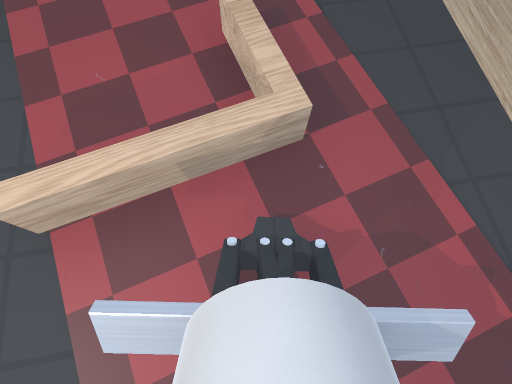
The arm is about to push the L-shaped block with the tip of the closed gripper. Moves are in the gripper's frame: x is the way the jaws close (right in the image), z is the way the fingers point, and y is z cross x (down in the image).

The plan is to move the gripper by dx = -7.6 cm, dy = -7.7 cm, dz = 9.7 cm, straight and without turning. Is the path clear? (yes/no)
no

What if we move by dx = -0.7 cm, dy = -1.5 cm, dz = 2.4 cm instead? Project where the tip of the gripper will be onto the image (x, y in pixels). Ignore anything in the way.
[260, 179]

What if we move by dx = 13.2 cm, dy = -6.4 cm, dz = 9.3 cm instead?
[461, 78]
